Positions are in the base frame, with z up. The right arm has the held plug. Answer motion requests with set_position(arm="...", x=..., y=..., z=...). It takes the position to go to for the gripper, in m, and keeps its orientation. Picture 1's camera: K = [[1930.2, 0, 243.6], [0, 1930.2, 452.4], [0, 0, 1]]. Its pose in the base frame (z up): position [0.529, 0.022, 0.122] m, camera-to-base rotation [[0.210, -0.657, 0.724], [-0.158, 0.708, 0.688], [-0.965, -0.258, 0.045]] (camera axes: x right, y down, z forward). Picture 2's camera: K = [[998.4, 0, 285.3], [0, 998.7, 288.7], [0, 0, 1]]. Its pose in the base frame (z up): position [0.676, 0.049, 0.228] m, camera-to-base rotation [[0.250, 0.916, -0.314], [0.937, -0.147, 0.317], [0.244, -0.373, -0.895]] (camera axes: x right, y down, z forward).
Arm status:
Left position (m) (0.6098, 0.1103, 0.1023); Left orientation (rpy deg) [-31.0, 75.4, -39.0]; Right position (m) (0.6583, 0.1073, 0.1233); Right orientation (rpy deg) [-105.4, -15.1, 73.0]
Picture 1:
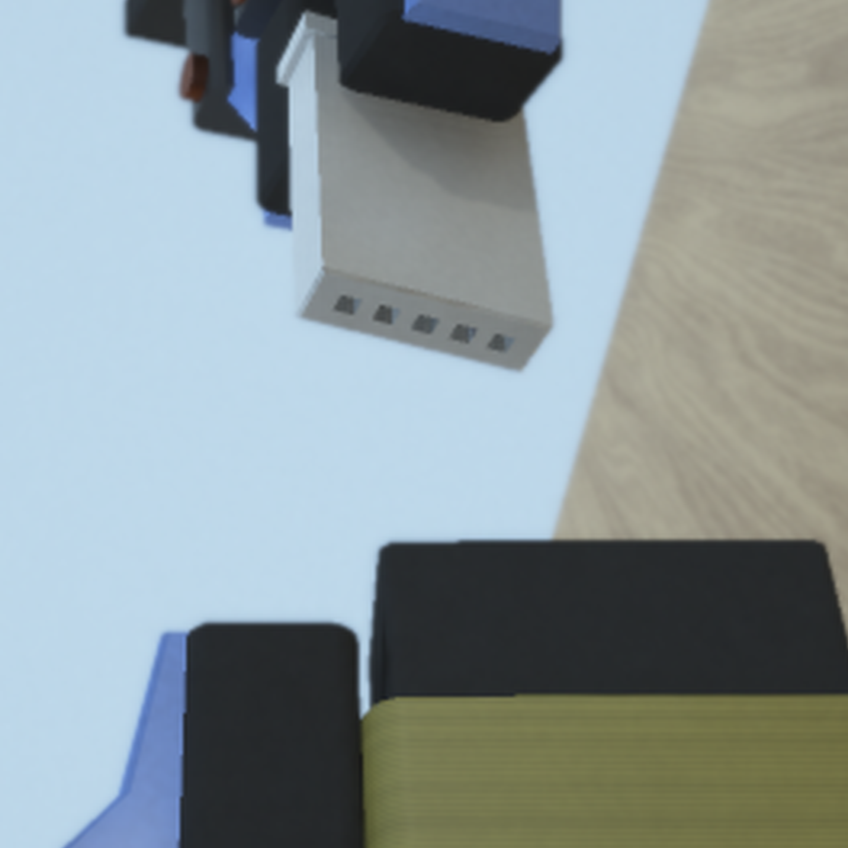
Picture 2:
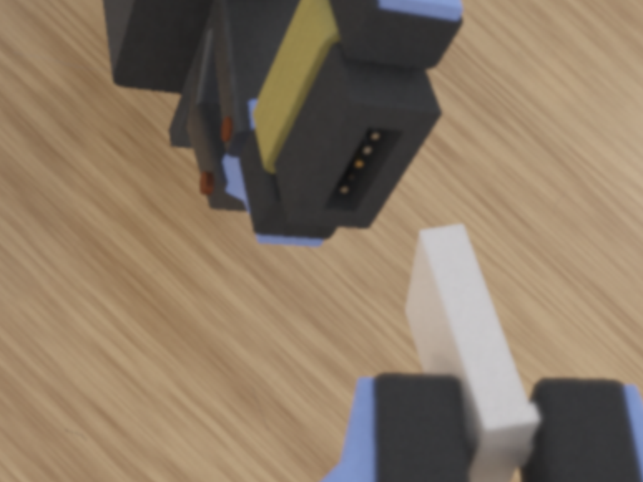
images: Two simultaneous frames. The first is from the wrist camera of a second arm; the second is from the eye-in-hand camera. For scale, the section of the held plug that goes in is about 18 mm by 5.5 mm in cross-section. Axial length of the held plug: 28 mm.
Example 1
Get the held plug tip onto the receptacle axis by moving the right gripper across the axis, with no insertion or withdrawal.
set_position(arm="right", x=0.6601, y=0.1058, z=0.1148)
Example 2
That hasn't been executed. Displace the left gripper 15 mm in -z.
set_position(arm="left", x=0.6098, y=0.1103, z=0.0873)
